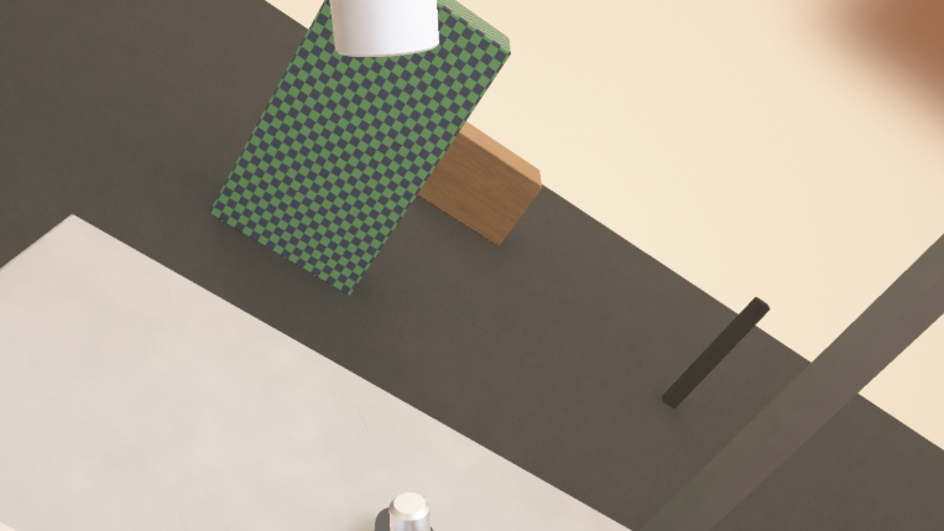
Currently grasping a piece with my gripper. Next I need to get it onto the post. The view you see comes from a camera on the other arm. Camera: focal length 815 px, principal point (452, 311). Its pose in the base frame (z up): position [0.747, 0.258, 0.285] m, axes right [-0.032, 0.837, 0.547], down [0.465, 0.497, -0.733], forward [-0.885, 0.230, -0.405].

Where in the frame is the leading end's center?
(387, 48)

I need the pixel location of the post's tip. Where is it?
(409, 502)

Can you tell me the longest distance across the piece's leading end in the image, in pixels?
103

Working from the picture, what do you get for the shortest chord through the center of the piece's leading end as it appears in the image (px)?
16

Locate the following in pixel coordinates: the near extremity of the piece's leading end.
(387, 56)

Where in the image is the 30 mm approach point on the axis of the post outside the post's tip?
(404, 340)

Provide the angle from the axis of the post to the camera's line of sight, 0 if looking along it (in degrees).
49

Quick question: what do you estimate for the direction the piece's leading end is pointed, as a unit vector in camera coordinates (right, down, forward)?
[0.05, 0.89, 0.45]

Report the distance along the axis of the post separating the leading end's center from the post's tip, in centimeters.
7.01

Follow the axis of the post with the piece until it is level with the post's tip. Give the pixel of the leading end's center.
(403, 498)

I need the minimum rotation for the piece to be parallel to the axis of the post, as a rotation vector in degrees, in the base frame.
[-3, 1, 1]

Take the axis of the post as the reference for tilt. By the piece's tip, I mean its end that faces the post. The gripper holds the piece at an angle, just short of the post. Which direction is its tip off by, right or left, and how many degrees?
Right, 3 degrees

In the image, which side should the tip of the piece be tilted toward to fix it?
Left

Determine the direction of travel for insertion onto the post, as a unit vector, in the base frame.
[0.00, 0.55, -0.84]

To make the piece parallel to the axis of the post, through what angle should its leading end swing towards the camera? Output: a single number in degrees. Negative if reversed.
-1

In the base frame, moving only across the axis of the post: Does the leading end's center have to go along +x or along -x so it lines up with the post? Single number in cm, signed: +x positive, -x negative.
0.11

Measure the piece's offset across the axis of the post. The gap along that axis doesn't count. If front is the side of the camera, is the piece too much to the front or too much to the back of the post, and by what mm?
Too much to the back, 1.2 mm.

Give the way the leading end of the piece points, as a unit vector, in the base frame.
[0.02, 0.59, -0.81]
